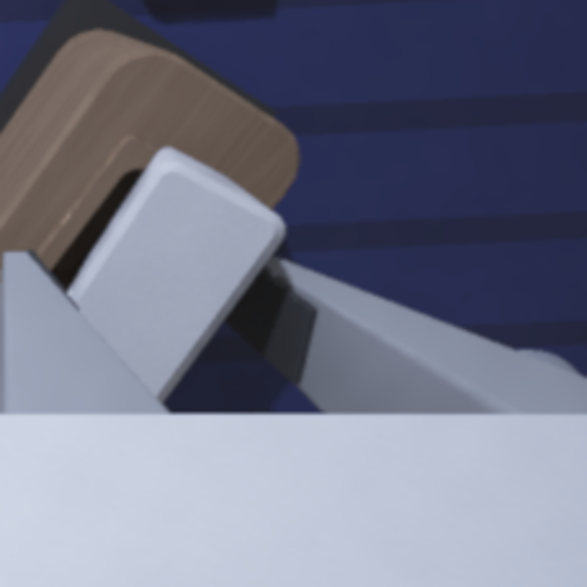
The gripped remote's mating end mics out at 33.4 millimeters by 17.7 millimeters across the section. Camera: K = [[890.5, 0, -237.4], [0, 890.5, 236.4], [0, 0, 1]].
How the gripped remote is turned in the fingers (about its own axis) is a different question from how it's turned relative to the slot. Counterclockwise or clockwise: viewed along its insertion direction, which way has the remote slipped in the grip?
It has slipped clockwise in the grip.
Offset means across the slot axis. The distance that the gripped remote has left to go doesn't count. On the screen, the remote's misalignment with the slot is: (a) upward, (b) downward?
(a) upward
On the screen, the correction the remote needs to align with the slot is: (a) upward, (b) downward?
(b) downward
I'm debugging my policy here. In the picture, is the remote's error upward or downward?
Upward
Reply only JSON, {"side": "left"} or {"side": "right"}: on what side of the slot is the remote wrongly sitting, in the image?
{"side": "right"}
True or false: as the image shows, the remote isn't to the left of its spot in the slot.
True
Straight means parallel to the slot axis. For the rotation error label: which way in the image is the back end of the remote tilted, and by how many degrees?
Left, 24°
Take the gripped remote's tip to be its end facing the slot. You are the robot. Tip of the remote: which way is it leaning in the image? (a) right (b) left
a
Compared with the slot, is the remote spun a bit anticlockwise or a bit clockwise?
anticlockwise
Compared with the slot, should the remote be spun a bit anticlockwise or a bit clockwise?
clockwise
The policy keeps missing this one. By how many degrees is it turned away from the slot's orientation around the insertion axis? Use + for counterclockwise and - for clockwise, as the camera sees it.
4°
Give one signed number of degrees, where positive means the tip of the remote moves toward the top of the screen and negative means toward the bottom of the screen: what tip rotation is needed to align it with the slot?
12
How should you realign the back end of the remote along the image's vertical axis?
Tilt it down
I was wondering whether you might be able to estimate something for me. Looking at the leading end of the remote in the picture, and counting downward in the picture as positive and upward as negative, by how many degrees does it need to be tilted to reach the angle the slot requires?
-12°
